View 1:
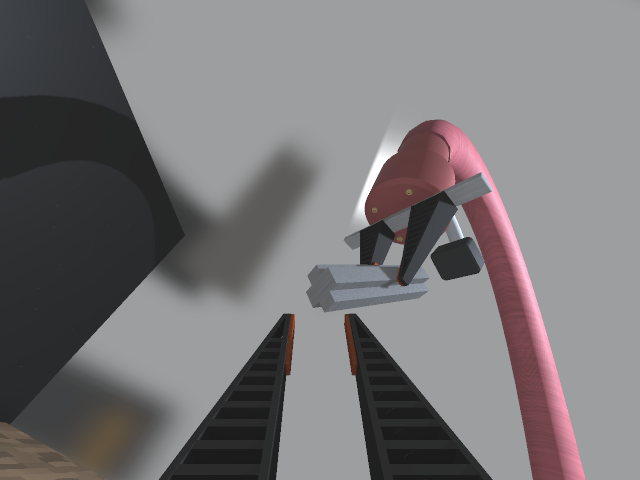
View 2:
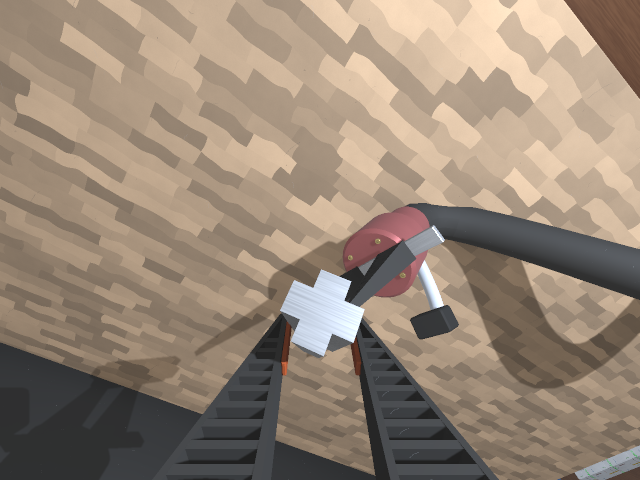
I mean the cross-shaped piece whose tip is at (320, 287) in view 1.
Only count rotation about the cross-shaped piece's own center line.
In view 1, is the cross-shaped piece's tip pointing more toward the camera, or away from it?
Toward

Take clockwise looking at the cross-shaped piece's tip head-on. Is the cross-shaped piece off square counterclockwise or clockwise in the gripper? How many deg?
23° counterclockwise

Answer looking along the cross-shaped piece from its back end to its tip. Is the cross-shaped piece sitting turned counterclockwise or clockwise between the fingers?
Clockwise

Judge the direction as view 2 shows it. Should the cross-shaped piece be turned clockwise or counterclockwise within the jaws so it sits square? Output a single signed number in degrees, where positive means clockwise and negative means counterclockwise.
-23
